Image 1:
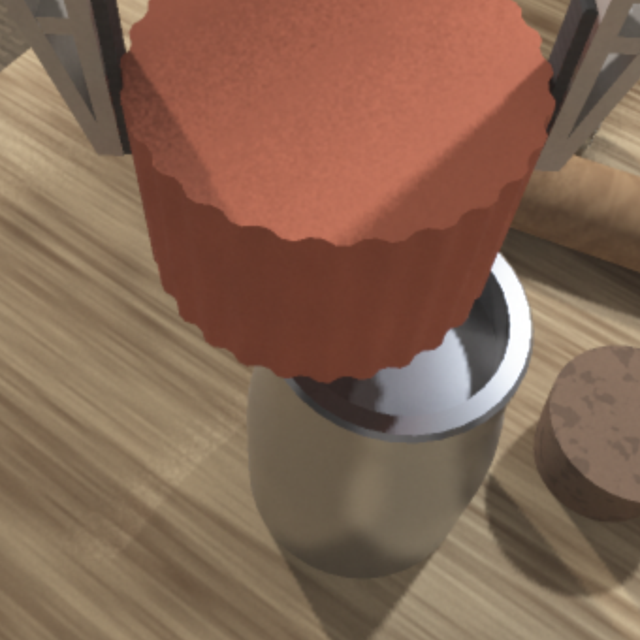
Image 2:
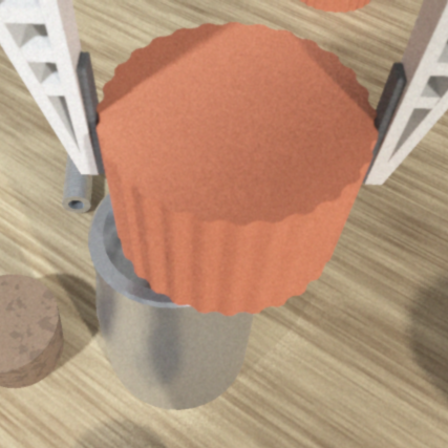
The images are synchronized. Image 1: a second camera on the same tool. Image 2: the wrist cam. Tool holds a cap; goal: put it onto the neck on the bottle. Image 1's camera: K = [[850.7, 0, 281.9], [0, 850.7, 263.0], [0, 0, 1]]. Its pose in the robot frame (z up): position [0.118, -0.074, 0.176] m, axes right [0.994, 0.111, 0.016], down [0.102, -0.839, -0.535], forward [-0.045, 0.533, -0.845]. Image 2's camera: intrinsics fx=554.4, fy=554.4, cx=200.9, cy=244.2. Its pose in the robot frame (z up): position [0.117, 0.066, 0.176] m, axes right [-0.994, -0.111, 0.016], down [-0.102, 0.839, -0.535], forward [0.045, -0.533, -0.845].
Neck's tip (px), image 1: [398, 311]
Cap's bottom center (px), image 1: [321, 227]
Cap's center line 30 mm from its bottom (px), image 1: [336, 73]
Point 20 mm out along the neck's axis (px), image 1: [418, 237]
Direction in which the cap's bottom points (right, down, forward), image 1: [-0.02, 0.54, 0.84]
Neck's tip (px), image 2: [172, 230]
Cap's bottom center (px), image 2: [226, 216]
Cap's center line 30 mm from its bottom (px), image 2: [236, 115]
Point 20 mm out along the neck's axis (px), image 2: [169, 178]
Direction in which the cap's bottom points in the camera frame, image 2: [-0.02, 0.54, 0.84]
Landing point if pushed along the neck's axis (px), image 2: [223, 249]
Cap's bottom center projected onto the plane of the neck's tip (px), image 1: [316, 279]
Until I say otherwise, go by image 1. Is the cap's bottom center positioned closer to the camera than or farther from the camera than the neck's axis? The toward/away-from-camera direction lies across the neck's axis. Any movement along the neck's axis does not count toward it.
Farther
